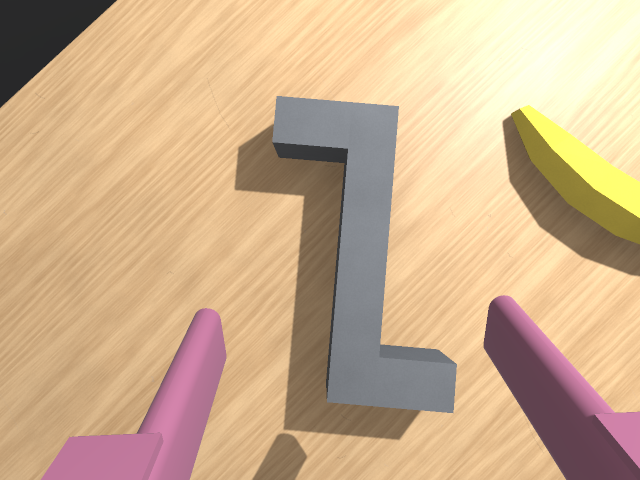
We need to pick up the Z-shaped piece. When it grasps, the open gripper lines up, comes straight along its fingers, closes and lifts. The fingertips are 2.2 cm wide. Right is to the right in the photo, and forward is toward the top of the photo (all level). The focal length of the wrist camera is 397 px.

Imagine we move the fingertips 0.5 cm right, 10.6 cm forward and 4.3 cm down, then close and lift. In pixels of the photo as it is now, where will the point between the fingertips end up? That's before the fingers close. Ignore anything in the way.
[357, 69]

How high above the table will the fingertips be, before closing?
5.3 cm

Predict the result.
The fingers miss it, and close on air.
